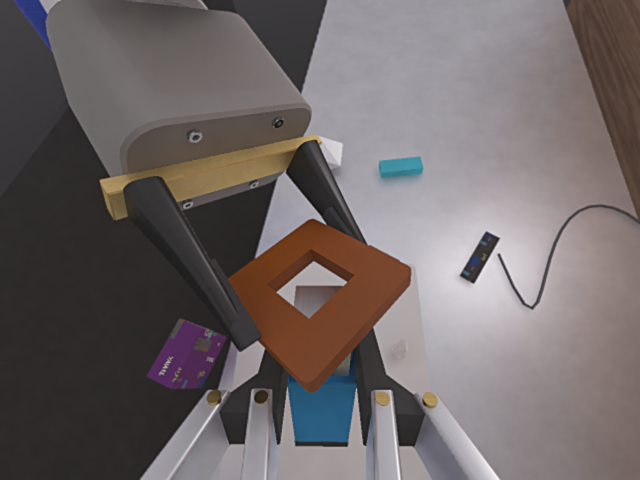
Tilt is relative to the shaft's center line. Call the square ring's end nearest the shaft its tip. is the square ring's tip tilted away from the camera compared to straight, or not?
yes
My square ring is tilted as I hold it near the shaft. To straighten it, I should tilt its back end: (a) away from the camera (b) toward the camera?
a
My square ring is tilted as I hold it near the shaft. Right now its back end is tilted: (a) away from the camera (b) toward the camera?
b
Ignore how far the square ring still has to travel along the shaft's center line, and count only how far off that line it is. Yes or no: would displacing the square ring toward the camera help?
Yes
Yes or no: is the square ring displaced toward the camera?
No
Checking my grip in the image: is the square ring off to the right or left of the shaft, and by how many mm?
Left, 3 mm
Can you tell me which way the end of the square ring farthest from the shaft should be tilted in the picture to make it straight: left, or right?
Right
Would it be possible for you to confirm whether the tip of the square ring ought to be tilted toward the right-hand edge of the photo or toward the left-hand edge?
It ought to be tilted toward the left-hand edge.
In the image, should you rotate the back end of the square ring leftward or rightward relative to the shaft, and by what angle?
Rightward, 9°
